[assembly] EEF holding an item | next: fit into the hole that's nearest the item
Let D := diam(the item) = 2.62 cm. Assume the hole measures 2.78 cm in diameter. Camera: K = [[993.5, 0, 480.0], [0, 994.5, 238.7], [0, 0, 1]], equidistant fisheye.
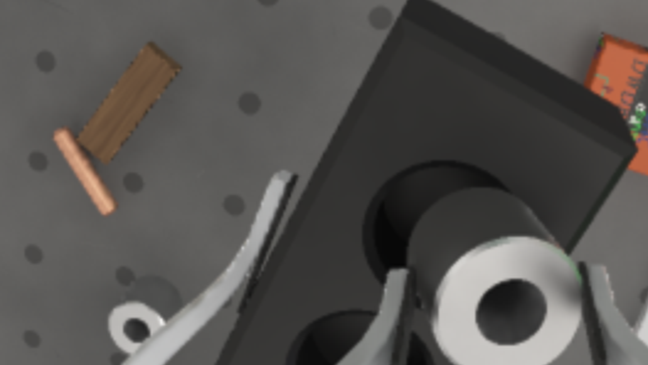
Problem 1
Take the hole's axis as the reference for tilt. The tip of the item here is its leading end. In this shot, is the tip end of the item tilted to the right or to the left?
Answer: It's tilted to the left.
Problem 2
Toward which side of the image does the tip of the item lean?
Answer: Left
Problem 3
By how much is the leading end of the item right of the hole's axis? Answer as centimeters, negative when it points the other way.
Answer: 0.6
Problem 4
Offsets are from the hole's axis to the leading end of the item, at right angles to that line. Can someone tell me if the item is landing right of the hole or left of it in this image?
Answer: It's landing right of it.
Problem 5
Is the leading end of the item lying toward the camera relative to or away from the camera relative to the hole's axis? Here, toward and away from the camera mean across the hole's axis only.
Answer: Away
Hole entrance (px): (444, 238)
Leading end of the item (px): (475, 253)
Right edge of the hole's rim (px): (516, 243)
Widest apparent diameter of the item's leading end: 138 px
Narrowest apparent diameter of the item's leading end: 124 px
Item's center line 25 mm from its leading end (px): (509, 308)
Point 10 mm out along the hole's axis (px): (442, 260)
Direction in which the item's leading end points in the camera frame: [-0.23, -0.36, 0.91]
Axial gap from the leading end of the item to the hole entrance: 0.3 cm
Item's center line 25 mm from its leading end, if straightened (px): (474, 314)
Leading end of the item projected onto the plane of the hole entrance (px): (476, 246)
